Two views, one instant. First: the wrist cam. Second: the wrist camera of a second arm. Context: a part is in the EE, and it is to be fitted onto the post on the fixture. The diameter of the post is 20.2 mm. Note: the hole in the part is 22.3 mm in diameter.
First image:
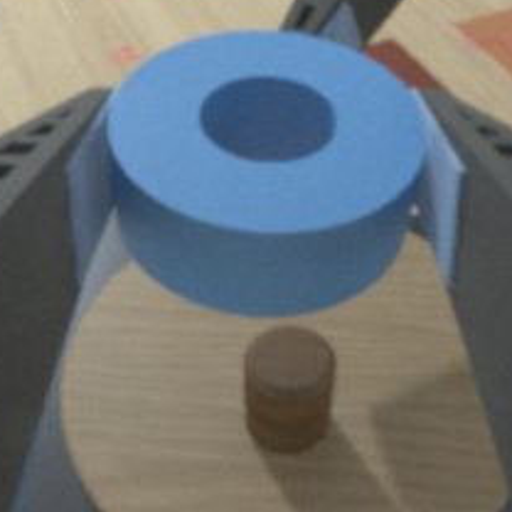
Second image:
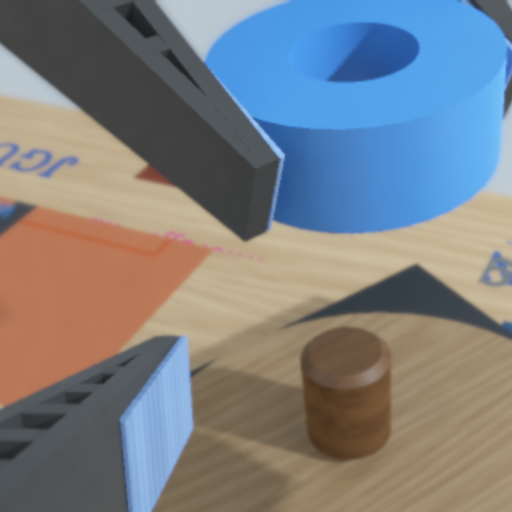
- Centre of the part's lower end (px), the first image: [262, 203]
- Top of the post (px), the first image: [290, 356]
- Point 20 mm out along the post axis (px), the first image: [292, 297]
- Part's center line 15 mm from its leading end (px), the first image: [266, 137]
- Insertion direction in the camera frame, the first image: [0.00, 0.76, 0.65]
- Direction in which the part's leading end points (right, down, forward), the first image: [-0.05, 0.76, 0.64]
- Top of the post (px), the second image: [345, 350]
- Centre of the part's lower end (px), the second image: [360, 151]
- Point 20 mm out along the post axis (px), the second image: [341, 277]
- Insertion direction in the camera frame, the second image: [0.03, 0.71, 0.70]
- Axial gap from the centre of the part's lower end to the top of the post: 46 mm
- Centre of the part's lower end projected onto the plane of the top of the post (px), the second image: [366, 338]
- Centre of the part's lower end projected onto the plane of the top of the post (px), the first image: [262, 356]

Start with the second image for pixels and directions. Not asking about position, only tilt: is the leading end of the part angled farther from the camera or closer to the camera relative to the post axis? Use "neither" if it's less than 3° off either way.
neither

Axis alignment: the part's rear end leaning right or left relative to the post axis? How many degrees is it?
Left, 2.1°

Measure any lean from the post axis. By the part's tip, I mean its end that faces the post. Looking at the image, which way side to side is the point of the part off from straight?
Right

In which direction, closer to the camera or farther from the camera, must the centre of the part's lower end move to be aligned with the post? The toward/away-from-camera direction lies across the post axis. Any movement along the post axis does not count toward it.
Closer

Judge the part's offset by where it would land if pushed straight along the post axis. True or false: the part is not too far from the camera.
False
